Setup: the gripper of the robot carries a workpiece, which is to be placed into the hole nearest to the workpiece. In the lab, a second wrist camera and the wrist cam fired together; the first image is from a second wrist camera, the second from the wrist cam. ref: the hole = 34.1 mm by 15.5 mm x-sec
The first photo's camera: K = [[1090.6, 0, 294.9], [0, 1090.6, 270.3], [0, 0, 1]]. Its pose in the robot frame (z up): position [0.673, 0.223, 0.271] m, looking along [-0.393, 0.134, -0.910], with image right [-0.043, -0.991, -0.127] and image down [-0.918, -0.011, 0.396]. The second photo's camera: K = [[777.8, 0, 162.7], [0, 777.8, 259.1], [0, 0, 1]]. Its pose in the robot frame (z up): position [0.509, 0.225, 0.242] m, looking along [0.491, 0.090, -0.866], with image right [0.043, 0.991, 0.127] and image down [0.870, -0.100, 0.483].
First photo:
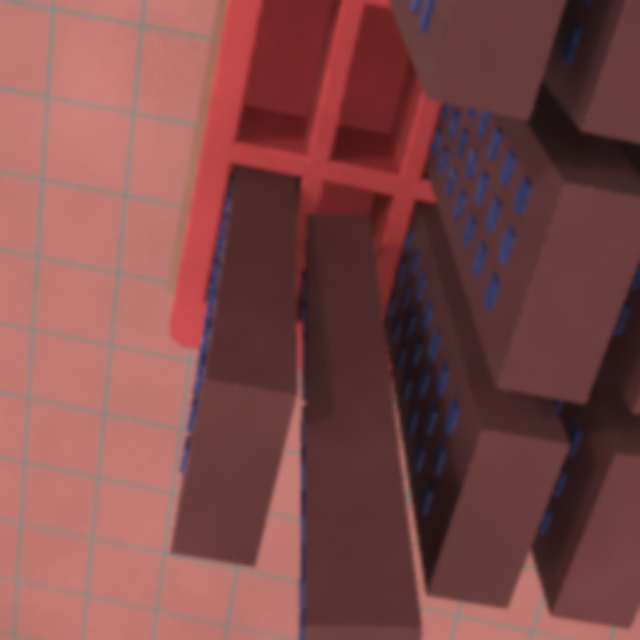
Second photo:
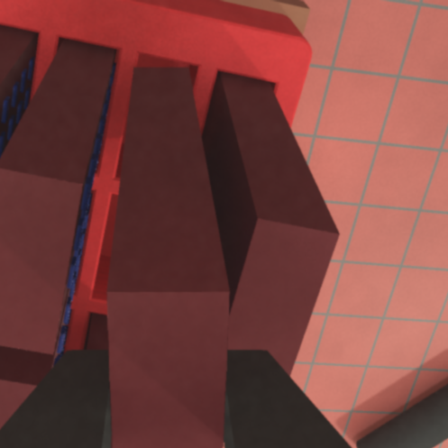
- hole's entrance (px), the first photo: (342,260)
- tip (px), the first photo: (336,281)
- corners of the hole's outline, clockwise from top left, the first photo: (324,183), (394,196), (358,332), (292,319)
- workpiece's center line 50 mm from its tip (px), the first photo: (343,413)
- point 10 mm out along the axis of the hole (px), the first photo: (344,279)
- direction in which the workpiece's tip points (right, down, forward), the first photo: [0.01, -0.45, 0.89]
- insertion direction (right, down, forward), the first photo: [0.00, -0.42, 0.91]
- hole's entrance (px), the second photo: (155,124)
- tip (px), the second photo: (161,130)
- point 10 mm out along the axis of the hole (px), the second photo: (155,136)
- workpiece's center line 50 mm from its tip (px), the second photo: (162,204)
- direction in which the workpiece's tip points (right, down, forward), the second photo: [-0.01, -0.43, 0.90]
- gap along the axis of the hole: 9 mm
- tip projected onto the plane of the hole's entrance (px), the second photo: (161,120)
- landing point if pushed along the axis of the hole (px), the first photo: (335,264)
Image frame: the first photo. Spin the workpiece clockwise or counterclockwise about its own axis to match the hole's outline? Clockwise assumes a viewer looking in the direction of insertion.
clockwise
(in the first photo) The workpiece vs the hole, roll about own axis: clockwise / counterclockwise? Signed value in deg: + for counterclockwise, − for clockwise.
12
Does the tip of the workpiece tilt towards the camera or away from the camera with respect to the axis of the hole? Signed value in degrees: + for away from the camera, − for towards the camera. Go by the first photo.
-2
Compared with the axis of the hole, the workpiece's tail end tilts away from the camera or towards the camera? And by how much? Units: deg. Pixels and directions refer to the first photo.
away, 2°
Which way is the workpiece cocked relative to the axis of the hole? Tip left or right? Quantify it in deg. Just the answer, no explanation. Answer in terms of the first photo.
right, 1°
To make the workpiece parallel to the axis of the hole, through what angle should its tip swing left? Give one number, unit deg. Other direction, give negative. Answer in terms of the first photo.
1
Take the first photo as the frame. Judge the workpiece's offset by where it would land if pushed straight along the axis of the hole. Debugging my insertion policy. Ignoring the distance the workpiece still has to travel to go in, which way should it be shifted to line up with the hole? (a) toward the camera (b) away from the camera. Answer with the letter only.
a
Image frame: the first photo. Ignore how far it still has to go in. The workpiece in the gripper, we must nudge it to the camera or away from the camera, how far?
To the camera, 1 mm.
